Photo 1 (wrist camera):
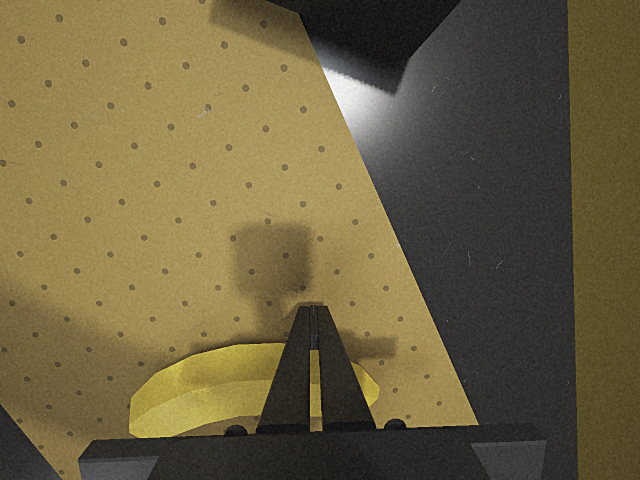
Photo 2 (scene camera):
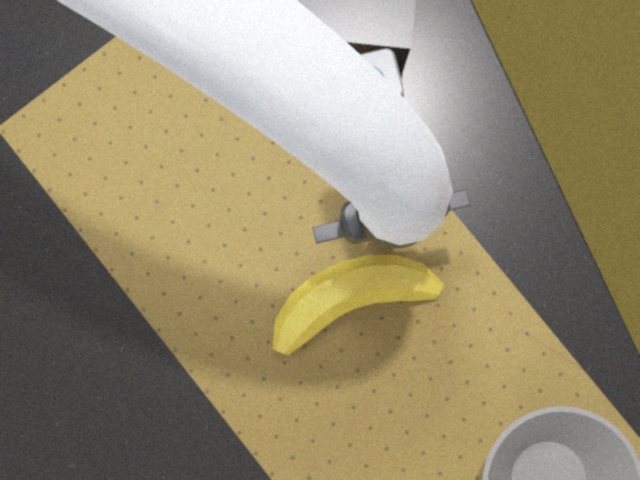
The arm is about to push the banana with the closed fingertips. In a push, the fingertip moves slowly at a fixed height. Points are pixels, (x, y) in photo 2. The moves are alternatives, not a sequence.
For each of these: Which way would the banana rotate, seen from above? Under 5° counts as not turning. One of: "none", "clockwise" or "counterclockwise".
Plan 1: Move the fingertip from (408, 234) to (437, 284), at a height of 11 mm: clockwise
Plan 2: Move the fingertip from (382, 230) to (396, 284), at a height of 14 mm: clockwise
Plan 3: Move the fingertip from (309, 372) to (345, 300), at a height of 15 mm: clockwise
